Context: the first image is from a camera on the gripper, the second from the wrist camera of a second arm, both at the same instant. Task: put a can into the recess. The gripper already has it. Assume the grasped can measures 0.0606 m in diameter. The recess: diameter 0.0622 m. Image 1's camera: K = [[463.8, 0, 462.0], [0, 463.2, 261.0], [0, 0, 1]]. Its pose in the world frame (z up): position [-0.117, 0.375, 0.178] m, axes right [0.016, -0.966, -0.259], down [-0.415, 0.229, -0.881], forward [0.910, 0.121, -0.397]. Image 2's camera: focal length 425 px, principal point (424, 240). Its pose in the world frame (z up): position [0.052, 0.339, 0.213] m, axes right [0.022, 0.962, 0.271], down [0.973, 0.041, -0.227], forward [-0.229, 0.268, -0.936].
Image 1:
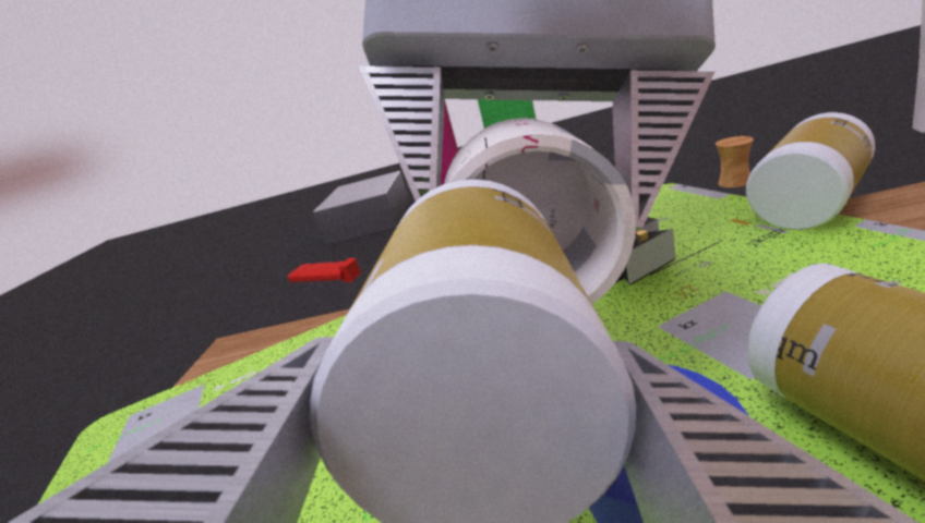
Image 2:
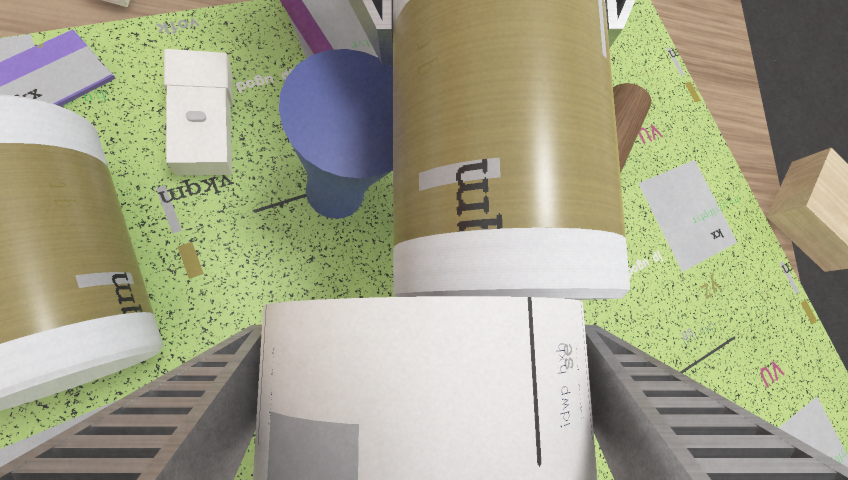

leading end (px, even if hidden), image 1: (473, 259)
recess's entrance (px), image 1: (533, 236)
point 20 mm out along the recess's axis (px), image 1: (540, 256)
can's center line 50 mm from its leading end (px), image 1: (472, 320)
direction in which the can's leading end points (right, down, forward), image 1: [0.02, -0.34, 0.94]
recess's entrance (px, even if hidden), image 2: (423, 306)
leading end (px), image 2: (506, 300)
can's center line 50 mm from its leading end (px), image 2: (498, 124)
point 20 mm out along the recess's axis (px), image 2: (422, 227)
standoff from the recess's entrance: 1.6 mm
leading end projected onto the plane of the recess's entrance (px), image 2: (506, 306)
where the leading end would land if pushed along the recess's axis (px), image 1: (473, 257)
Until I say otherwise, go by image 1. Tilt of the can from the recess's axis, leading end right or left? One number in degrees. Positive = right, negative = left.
-1
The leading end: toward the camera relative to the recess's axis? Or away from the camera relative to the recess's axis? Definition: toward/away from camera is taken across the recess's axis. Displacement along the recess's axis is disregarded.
away
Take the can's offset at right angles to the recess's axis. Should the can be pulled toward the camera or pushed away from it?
pulled
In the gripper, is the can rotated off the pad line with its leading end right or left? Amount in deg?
0°
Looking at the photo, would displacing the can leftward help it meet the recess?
No
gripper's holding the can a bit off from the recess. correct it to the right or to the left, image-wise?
to the right
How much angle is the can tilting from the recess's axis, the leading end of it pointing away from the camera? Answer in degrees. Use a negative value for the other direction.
2
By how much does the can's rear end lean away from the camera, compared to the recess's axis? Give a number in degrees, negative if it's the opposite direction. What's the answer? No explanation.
-2
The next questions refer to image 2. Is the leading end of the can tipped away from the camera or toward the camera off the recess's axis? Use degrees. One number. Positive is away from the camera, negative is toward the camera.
2
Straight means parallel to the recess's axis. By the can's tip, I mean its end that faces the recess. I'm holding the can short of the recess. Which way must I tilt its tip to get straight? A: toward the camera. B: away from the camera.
A
